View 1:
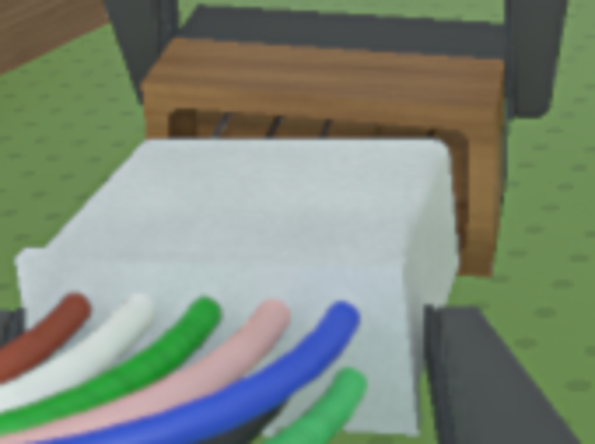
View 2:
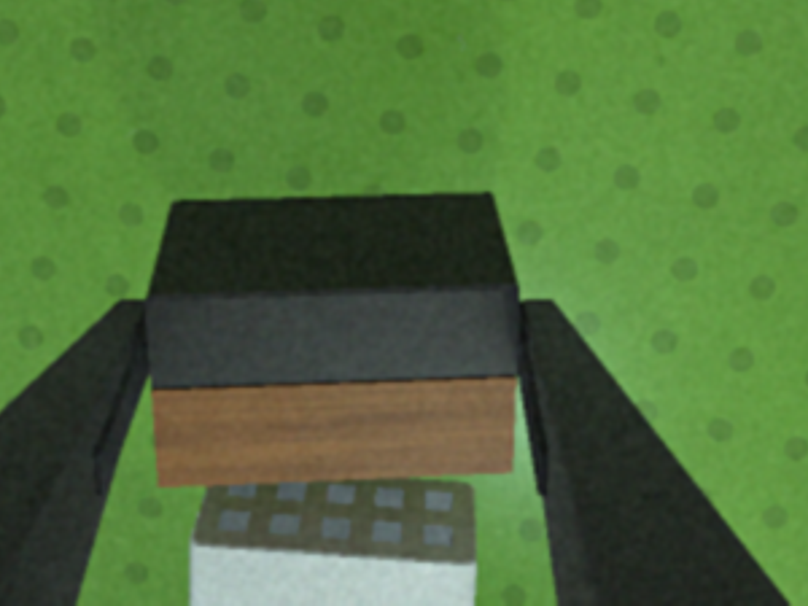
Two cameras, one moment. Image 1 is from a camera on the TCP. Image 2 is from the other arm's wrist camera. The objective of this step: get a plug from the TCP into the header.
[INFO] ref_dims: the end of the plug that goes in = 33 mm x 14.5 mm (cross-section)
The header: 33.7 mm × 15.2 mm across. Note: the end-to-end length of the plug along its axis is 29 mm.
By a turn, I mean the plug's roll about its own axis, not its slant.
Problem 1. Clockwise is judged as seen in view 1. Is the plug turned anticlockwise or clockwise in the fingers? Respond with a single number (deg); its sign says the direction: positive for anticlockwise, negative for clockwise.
5.1
